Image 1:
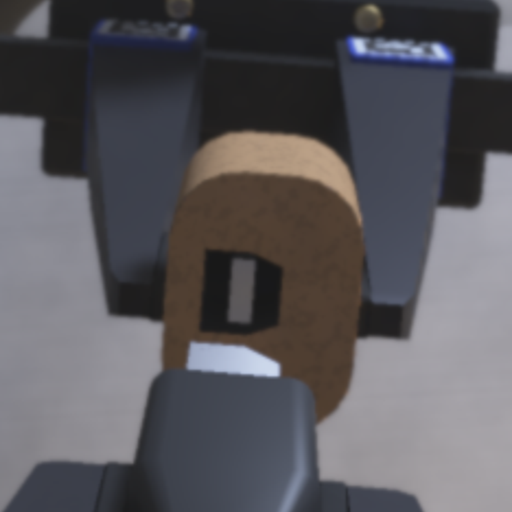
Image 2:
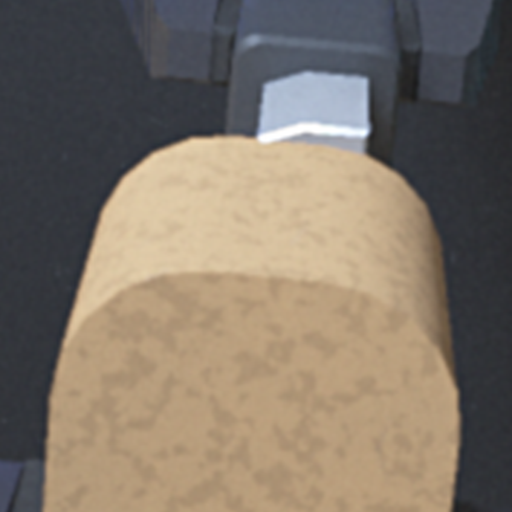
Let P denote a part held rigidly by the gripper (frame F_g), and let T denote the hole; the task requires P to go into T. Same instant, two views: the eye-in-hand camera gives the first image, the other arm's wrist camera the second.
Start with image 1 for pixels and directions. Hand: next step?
It's lined up and straight, so guide it straight in.
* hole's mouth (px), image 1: (241, 293)
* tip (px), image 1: (232, 391)
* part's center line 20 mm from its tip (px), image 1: (224, 495)
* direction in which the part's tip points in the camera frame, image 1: [0.06, -0.16, 0.99]
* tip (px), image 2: (308, 183)
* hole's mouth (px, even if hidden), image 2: (297, 351)
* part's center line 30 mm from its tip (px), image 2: (315, 50)
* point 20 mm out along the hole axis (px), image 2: (303, 217)
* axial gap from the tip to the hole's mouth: 26.5 mm
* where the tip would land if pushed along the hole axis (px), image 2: (300, 353)
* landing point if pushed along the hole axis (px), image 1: (239, 294)
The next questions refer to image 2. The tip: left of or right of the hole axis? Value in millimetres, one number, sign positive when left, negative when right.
-0.2
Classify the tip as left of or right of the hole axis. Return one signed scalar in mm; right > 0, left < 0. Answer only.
0.2
